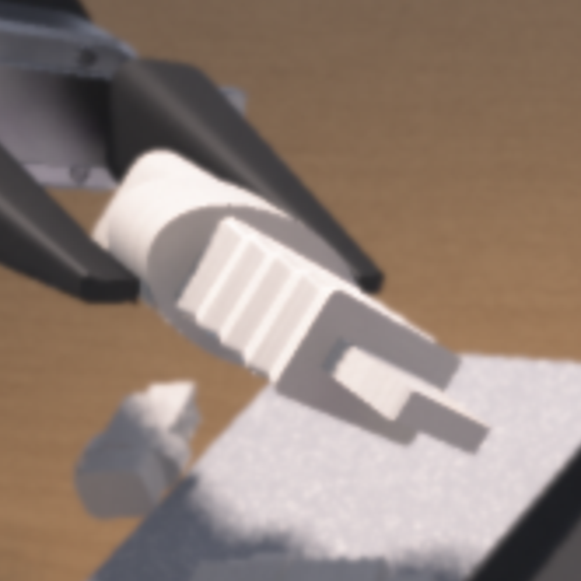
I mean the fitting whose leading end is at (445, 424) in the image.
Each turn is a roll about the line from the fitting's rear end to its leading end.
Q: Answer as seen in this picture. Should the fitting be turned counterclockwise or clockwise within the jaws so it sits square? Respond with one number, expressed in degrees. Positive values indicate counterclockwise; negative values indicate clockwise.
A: 27
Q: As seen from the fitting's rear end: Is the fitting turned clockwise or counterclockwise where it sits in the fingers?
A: Counterclockwise
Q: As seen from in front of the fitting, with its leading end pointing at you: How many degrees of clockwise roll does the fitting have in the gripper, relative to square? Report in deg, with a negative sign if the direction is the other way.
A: 27
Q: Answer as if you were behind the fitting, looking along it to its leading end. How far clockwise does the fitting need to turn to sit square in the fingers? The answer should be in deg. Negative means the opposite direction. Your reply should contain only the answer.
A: 27
